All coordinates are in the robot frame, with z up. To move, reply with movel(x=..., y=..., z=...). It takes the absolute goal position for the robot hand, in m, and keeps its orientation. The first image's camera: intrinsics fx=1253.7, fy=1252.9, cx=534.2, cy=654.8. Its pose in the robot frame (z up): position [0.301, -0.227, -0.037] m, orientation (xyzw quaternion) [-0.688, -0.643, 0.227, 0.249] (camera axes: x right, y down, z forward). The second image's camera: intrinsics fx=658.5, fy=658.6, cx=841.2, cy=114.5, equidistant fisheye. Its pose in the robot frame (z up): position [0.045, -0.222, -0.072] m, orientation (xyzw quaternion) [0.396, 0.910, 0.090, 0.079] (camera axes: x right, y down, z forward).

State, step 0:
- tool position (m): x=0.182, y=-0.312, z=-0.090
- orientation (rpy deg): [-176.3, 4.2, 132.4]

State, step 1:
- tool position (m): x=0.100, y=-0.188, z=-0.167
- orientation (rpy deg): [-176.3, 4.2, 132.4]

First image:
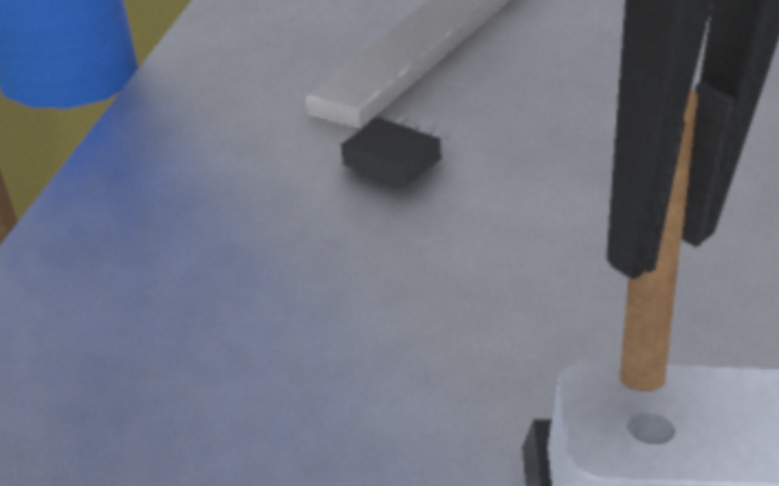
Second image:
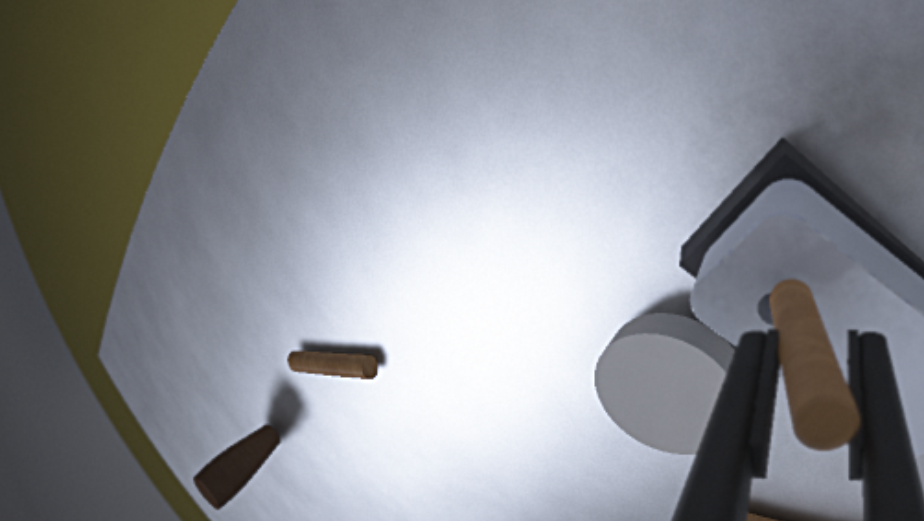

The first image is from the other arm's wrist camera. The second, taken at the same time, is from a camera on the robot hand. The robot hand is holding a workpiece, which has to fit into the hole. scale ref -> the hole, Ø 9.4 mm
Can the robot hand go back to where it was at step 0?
movel(x=0.182, y=-0.312, z=-0.090)

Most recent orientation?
[-176.3, 4.2, 132.4]

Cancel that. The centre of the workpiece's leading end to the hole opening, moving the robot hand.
movel(x=0.107, y=-0.187, z=-0.172)
